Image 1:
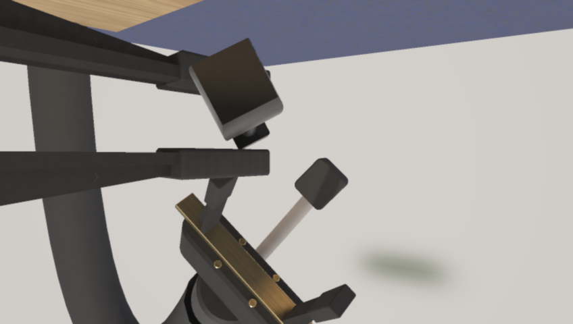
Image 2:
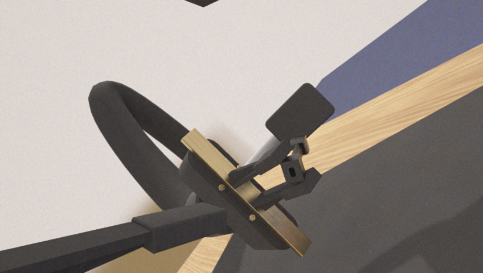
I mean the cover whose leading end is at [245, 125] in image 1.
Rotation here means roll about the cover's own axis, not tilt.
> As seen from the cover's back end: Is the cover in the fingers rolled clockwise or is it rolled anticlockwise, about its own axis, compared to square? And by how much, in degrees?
anticlockwise, 28°
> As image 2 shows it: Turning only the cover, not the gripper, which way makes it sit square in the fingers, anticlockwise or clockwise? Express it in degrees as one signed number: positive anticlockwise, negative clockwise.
28
